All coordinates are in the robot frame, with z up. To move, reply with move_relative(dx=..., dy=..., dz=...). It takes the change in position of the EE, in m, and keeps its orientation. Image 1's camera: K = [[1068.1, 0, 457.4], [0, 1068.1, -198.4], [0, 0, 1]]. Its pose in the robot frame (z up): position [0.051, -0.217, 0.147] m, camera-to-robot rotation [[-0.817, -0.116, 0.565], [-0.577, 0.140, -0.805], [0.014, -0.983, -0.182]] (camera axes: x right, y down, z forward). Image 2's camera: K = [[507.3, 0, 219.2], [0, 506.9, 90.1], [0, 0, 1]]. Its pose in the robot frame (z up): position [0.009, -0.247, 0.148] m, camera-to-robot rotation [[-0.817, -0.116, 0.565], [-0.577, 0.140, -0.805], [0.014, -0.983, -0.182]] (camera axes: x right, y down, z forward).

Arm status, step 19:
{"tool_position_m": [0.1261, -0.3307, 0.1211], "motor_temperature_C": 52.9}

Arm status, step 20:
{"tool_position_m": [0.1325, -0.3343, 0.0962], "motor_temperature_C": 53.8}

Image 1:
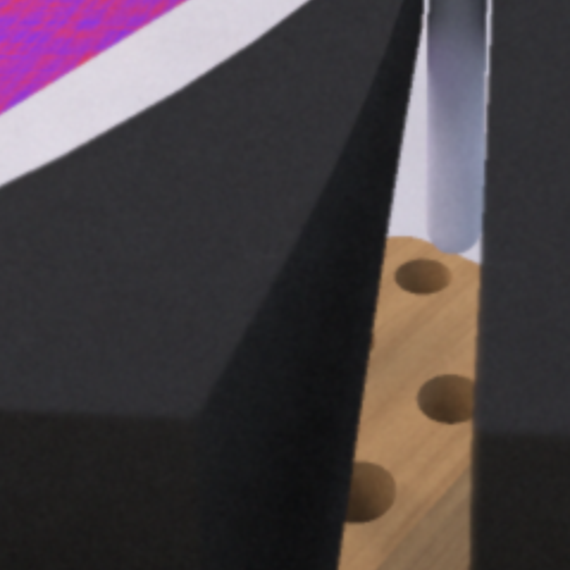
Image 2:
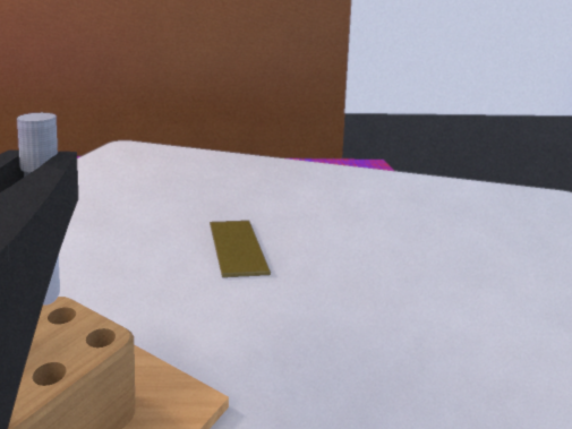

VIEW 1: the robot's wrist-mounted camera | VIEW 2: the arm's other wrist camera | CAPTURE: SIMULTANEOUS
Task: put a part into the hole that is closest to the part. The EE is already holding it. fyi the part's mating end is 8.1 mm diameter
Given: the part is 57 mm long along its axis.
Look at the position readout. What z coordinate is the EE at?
0.0962 m

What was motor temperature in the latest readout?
53.8 C

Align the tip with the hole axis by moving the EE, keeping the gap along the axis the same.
move_relative(dx=-0.0001, dy=0.0003, dz=0.0000)
